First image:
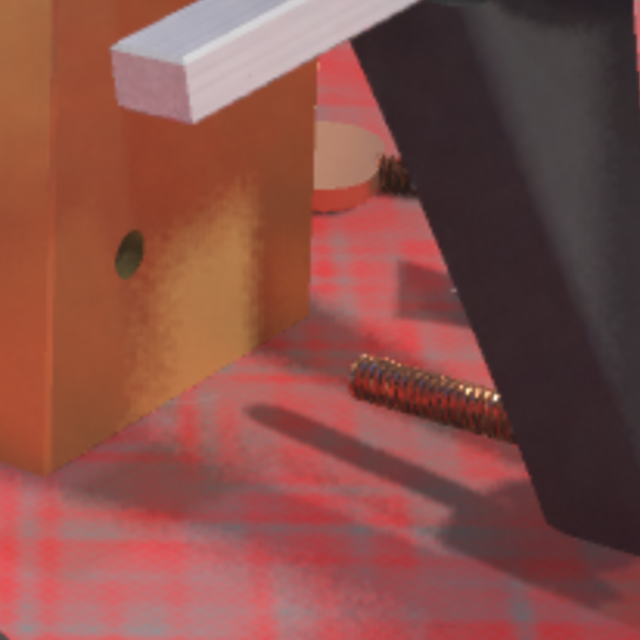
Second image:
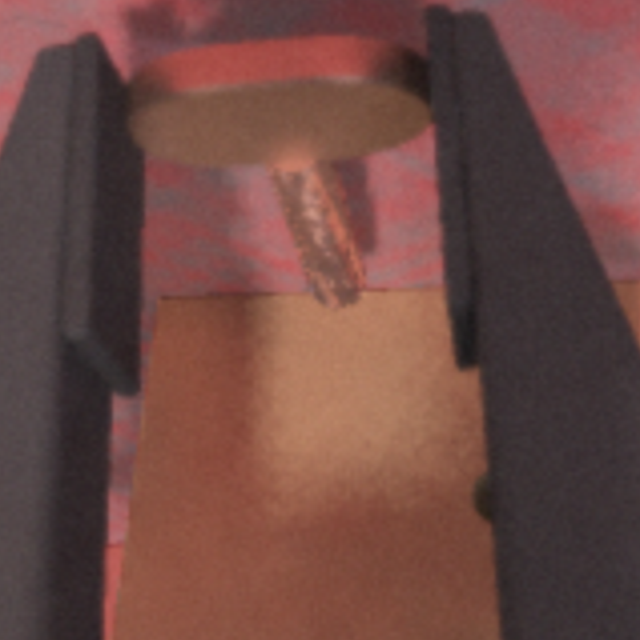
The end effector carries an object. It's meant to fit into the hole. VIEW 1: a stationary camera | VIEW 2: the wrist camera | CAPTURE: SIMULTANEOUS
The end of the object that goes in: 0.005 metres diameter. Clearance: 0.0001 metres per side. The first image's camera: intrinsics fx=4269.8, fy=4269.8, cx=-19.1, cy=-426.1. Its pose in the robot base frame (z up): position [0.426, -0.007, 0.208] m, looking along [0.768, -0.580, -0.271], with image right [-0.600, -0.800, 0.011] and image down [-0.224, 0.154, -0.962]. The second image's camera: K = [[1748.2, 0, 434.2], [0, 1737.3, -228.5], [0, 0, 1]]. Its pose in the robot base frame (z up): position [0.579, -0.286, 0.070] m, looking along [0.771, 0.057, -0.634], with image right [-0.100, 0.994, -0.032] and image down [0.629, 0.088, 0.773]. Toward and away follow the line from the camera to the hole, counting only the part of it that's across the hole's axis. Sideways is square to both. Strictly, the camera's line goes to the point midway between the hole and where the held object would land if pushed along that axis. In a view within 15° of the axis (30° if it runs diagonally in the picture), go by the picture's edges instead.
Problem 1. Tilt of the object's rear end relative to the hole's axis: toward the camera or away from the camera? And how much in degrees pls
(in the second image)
Toward, 9°
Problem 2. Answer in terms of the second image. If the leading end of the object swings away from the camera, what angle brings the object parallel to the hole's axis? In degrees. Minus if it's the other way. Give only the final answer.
-9
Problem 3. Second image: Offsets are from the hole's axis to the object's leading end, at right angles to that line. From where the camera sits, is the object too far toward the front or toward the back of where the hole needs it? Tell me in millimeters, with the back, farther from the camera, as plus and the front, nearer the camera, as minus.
+15.1 mm
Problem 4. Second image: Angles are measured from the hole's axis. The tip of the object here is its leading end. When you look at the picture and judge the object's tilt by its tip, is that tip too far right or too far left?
The tip is too far left.
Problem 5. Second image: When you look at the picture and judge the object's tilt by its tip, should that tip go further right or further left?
The tip should go further right.
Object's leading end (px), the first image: [361, 376]
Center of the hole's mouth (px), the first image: [130, 254]
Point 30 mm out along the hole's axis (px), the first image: [374, 335]
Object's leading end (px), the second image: [338, 282]
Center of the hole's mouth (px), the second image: [500, 495]
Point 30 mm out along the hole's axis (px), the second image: [447, 373]
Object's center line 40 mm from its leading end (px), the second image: [282, 107]
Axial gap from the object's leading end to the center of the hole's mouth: 21.8 mm
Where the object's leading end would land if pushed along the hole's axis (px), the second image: [386, 374]
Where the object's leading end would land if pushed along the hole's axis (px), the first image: [189, 318]
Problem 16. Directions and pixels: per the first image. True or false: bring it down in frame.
False
